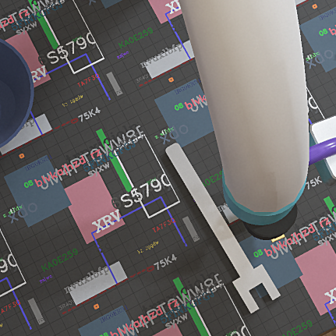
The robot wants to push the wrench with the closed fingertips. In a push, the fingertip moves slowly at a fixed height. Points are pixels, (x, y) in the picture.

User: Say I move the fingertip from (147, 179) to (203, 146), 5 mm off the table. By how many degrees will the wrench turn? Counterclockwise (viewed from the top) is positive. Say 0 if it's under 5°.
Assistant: -21
